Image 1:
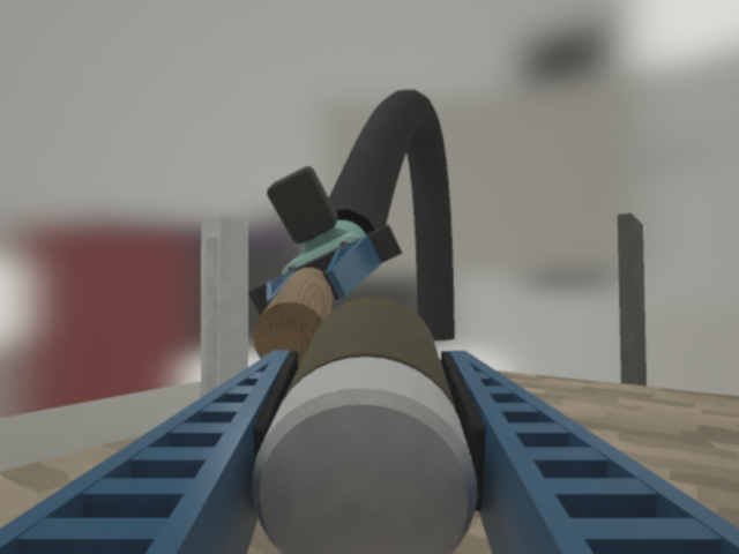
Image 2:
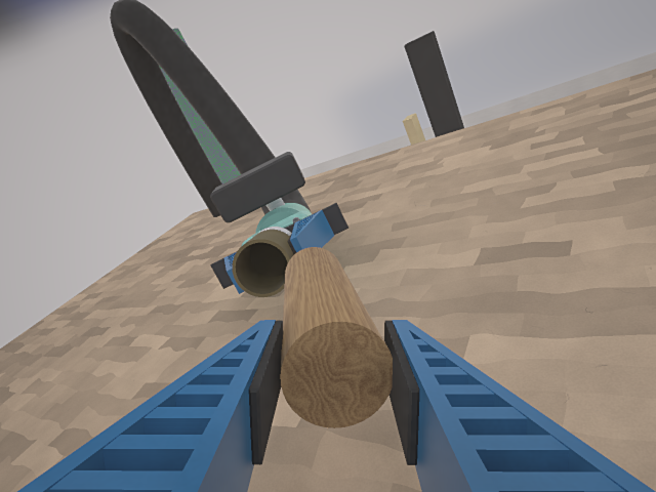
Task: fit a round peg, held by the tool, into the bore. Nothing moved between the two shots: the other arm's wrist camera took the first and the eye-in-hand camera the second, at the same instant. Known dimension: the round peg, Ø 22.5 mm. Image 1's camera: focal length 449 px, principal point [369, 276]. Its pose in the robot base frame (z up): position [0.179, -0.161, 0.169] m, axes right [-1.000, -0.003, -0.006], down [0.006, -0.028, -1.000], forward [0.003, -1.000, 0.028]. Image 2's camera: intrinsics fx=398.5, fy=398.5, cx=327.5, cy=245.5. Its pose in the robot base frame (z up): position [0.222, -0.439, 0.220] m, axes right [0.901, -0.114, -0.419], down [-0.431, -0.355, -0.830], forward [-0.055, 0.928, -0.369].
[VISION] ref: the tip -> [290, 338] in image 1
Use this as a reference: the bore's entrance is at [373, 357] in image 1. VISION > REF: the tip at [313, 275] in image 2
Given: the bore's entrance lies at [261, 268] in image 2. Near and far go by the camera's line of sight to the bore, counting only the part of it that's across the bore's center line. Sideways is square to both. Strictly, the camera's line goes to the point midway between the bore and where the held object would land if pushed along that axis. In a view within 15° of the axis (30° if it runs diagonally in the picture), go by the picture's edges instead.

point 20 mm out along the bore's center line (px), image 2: [253, 279]
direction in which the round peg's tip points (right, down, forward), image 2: [-0.09, -0.18, 0.98]
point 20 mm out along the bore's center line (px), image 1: [375, 330]

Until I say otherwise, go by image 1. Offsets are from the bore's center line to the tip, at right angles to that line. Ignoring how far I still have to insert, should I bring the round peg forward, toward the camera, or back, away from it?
I should bring it forward.

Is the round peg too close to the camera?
No.
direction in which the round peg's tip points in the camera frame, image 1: [0.06, 0.15, -0.99]
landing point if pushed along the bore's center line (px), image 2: [317, 258]
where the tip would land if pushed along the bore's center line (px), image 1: [261, 384]

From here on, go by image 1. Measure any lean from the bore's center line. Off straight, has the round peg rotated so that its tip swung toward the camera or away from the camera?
Toward the camera

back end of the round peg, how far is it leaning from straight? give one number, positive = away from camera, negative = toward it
+4°
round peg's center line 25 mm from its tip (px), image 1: [298, 318]

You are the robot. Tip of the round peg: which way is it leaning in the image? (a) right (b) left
a
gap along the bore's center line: 33 mm
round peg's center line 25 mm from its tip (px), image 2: [318, 293]
